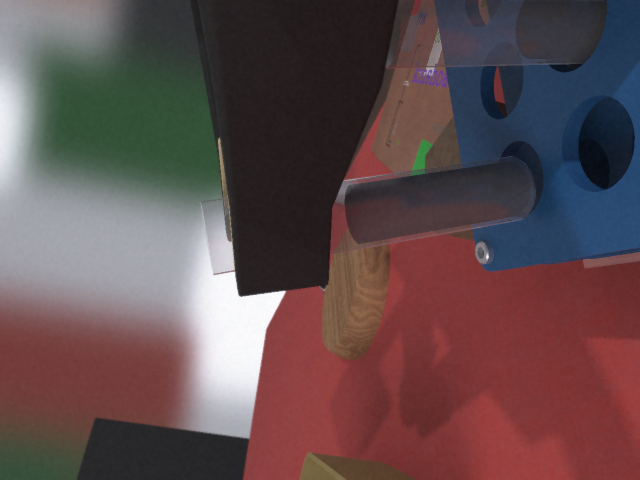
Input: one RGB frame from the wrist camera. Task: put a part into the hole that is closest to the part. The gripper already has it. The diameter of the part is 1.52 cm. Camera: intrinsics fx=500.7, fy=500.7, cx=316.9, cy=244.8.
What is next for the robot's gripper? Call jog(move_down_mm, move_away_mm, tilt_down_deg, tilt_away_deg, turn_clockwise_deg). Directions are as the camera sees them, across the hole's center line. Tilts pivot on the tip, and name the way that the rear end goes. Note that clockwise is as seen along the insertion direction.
jog(-2.1, 3.8, -4, 1, 0)
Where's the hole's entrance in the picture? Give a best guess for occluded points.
(518, 179)
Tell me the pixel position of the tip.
(516, 188)
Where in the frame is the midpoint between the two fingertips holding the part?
(272, 254)
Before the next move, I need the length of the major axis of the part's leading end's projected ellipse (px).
58 px
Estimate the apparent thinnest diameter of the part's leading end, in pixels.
36 px
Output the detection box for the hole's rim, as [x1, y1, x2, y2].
[496, 141, 543, 216]
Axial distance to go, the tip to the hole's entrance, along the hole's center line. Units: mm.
3 mm
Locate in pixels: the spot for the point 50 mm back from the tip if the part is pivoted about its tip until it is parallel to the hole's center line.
(309, 205)
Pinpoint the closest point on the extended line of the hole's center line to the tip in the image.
(506, 180)
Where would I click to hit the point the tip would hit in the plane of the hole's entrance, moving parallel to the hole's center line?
(528, 187)
